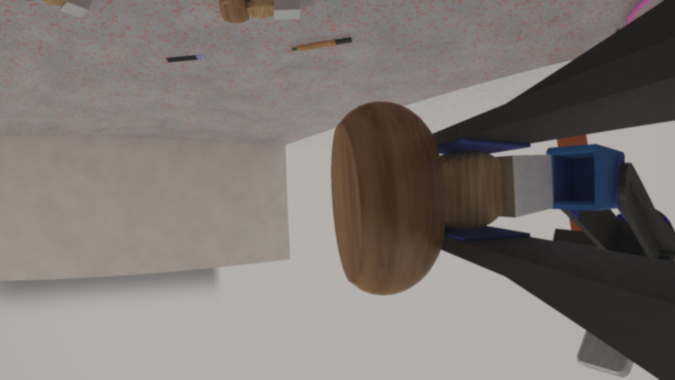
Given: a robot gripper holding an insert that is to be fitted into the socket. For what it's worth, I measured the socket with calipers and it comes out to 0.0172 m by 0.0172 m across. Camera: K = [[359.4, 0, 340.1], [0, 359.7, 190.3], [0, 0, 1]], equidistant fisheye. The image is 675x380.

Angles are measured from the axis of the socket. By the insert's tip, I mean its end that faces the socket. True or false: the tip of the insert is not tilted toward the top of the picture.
False

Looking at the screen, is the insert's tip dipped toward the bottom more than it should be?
No

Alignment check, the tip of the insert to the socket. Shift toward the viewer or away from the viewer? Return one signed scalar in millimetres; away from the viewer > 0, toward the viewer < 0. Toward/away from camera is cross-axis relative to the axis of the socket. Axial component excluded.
-6.5

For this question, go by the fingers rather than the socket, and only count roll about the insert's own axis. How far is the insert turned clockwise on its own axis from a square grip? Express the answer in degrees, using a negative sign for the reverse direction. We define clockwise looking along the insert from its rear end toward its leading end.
0

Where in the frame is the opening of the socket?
[572, 177]

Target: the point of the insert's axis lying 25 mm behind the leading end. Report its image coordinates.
[486, 187]

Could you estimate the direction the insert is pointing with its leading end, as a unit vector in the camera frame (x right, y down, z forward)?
[0.88, -0.08, 0.46]

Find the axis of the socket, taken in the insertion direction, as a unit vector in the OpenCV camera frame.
[0.89, 0.00, 0.46]

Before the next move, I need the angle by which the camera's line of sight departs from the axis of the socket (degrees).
26

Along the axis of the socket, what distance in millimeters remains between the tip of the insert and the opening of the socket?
18.6 mm

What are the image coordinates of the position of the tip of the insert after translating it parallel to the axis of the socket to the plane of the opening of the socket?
[557, 182]

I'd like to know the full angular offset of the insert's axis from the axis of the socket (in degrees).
5
